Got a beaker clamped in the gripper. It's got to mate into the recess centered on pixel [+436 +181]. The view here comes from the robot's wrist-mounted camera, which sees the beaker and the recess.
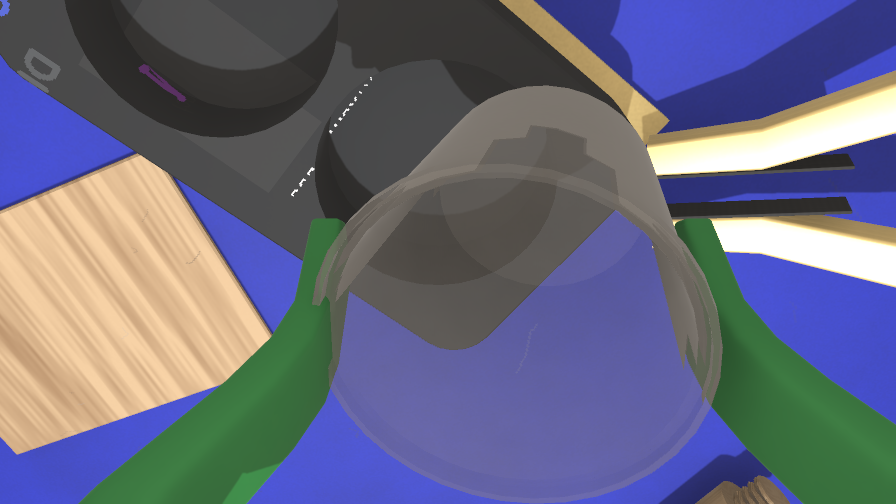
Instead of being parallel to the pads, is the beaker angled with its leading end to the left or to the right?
Right
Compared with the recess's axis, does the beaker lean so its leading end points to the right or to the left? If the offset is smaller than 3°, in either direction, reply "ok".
Right
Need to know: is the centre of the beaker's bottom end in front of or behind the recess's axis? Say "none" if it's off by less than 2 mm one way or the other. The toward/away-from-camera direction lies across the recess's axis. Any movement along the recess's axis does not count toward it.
In front
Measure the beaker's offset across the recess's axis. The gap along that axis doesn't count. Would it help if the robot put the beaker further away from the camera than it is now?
Yes
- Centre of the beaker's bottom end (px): [542, 193]
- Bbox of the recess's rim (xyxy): [315, 59, 557, 284]
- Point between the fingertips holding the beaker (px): [508, 245]
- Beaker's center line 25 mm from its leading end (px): [527, 259]
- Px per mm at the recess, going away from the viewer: 4.2
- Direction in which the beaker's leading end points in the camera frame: [0.20, -0.47, 0.86]
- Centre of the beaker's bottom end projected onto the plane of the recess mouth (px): [529, 146]
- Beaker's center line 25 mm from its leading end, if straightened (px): [560, 259]
